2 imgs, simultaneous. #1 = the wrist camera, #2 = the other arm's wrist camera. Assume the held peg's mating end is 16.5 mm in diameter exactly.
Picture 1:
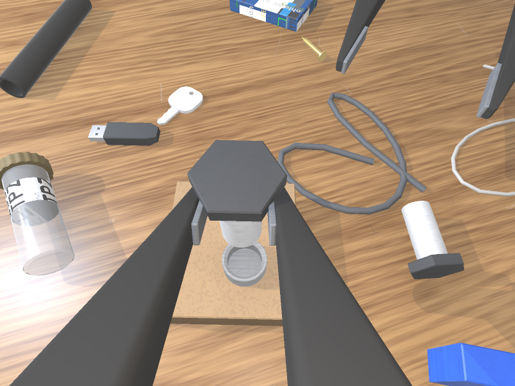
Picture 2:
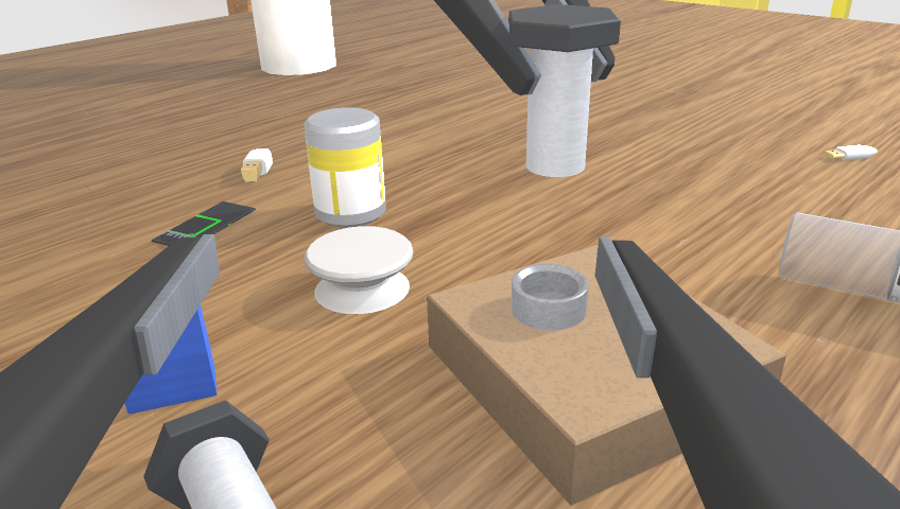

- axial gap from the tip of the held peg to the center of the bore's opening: 38 mm
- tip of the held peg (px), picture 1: (241, 228)
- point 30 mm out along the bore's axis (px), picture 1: (242, 235)
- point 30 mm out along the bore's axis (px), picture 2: (554, 191)
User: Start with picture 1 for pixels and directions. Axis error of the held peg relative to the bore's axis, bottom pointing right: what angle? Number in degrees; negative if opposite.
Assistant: -0.1
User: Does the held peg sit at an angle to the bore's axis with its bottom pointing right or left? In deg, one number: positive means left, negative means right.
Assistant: 0.1
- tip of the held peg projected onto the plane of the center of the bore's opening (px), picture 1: (244, 258)
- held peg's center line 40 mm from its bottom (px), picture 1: (237, 175)
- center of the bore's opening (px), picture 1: (244, 258)
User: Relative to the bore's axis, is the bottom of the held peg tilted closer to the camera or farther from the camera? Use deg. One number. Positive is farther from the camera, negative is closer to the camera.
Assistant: -0.1
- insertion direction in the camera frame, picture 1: [-0.01, 0.50, 0.86]
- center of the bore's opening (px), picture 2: (549, 281)
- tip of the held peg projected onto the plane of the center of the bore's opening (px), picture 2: (549, 281)
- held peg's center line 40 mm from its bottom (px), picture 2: (562, 18)
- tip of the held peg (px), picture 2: (555, 166)
